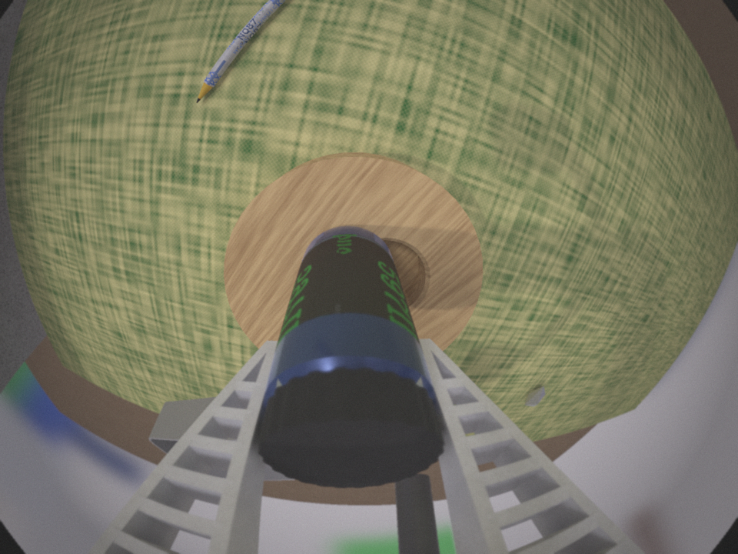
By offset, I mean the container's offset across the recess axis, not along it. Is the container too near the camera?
Yes
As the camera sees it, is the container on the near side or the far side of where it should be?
the near side
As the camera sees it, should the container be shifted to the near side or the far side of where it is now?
the far side
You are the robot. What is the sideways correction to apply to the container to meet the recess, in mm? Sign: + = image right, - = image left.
+16.2 mm
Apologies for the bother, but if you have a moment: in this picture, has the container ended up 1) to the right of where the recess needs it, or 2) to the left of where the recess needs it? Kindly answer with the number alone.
2
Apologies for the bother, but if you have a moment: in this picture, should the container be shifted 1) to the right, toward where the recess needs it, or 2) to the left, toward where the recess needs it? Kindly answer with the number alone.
1
